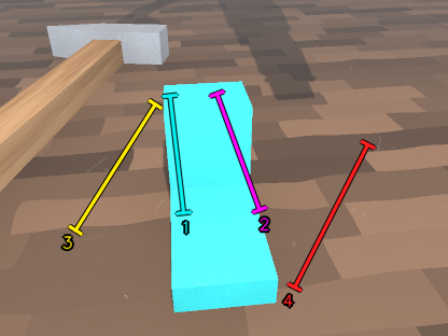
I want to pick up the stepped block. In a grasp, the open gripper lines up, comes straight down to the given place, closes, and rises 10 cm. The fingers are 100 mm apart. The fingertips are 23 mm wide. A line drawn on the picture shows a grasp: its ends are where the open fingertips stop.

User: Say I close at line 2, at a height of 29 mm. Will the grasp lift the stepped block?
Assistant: Yes.
